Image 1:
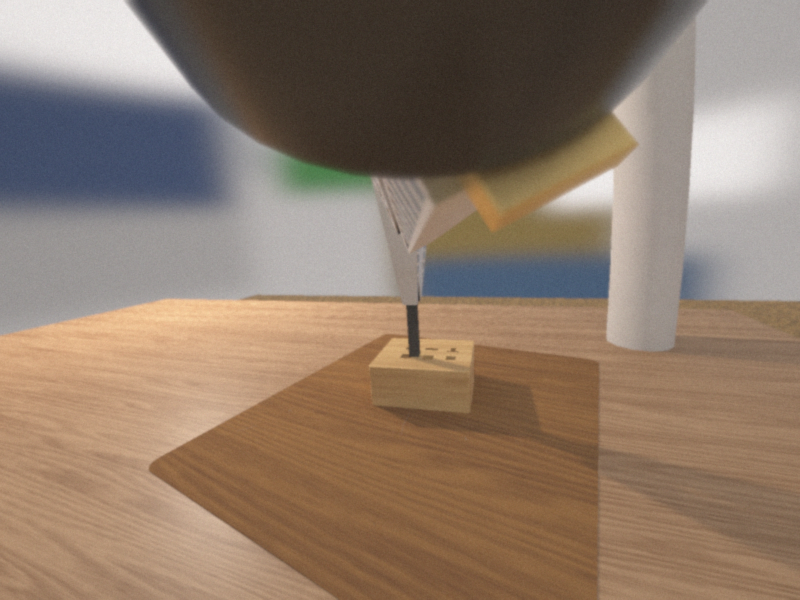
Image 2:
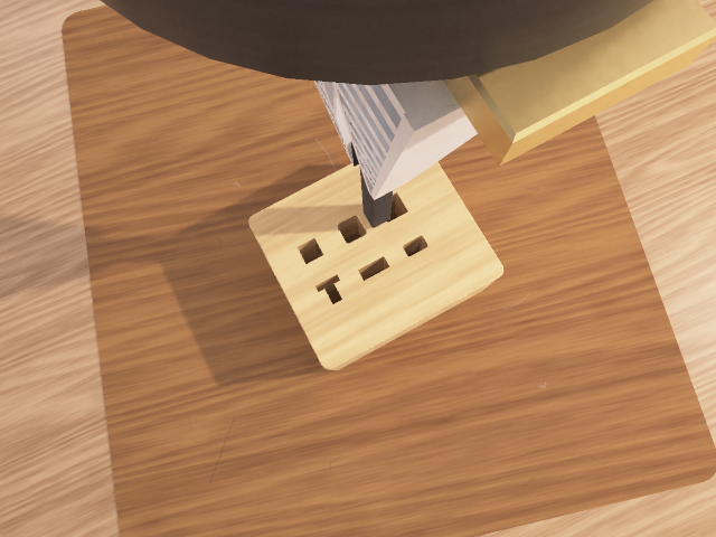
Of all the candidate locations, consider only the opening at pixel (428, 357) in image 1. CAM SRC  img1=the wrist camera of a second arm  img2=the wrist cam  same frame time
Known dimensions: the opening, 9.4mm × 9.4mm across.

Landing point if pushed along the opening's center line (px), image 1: x=414, y=356
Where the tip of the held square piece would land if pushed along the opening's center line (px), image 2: x=376, y=215
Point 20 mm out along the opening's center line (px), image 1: x=427, y=335

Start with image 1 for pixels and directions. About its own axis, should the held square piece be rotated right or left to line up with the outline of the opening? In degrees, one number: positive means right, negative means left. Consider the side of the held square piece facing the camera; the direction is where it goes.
0.0
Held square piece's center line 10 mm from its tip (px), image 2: x=376, y=207
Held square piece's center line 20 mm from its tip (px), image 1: x=413, y=333
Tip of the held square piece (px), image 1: x=414, y=355
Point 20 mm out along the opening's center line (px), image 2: x=349, y=213
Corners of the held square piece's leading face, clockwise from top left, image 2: x=362, y=211, x=380, y=201, x=391, y=218, x=372, y=228
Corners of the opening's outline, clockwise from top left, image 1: x=423, y=354, x=434, y=355, x=432, y=359, x=421, y=358

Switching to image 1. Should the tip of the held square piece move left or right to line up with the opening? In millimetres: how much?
11.5 mm right

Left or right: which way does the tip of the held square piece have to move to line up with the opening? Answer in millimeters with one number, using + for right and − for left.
+11.5
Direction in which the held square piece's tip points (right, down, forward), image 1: [0.06, 0.98, 0.21]
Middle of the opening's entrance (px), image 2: x=351, y=229

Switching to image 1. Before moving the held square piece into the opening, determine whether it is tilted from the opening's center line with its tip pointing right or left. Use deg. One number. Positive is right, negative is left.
0.0
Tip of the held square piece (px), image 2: x=376, y=215

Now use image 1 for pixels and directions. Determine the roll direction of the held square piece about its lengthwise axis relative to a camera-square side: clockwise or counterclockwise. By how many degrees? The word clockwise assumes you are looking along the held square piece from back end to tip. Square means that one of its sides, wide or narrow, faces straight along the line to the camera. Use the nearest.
Can't tell exactly from this view: probably between 30.0° clockwise and 17.0° counterclockwise. I'd look again from closer, or from another side.

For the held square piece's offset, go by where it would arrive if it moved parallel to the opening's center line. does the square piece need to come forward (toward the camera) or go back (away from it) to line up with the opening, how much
forward, 2.6 mm

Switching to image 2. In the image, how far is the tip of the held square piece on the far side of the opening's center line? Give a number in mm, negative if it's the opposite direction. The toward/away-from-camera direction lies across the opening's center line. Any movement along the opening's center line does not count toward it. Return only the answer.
+4.8

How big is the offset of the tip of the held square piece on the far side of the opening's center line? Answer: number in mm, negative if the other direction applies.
+4.8

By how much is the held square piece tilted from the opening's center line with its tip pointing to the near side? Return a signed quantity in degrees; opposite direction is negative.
0.0
